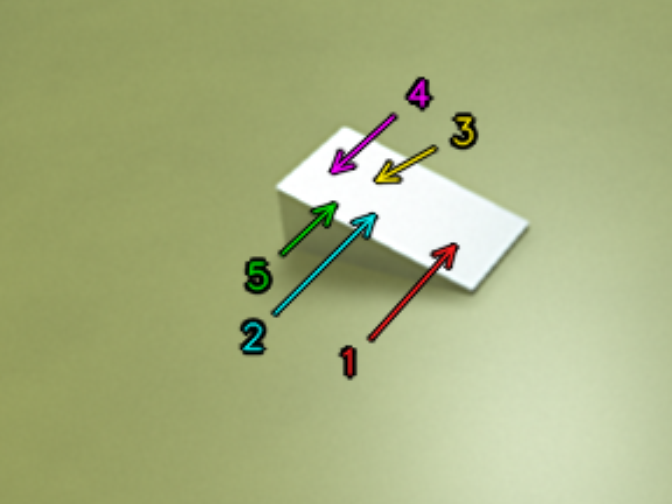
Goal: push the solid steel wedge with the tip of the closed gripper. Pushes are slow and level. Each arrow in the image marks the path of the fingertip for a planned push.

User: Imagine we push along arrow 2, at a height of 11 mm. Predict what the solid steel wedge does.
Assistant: It slides along with almost no turn.
